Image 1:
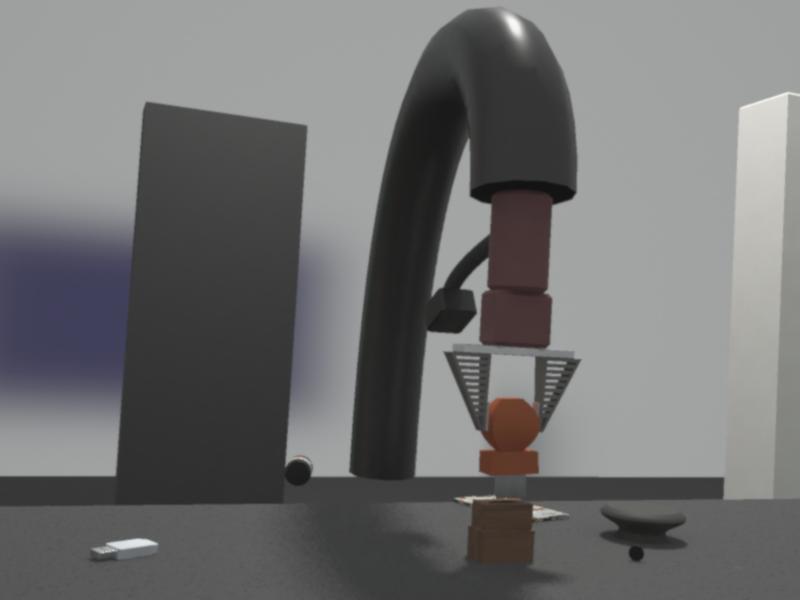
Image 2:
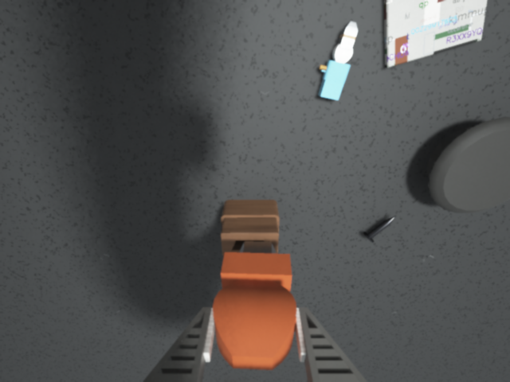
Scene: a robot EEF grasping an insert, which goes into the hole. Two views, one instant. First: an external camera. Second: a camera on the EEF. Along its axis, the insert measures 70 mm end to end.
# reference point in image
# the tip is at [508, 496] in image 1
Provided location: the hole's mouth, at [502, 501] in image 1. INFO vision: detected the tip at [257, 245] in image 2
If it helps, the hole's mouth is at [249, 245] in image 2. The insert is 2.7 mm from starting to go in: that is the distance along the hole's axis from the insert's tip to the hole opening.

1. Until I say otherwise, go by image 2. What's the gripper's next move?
Swing the insert's tail end 2° right, pivoting on its tip. Shift the insert 5.4 mm left and 2.4 mm away from the camera. Then slide it straight in.
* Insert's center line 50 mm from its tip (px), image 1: [509, 426]
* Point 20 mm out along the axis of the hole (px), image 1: [504, 473]
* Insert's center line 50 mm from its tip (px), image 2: [254, 316]
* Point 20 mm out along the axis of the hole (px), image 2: [249, 268]
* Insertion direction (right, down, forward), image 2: [0.00, -0.48, 0.88]
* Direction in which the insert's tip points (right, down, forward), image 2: [0.04, -0.48, 0.88]
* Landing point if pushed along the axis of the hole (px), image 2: [257, 242]
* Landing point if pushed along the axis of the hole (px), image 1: [508, 500]
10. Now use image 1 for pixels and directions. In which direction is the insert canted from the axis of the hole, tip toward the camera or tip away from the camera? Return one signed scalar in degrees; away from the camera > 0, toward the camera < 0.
1
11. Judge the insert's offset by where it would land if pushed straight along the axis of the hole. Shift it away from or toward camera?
Toward
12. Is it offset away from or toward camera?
Away
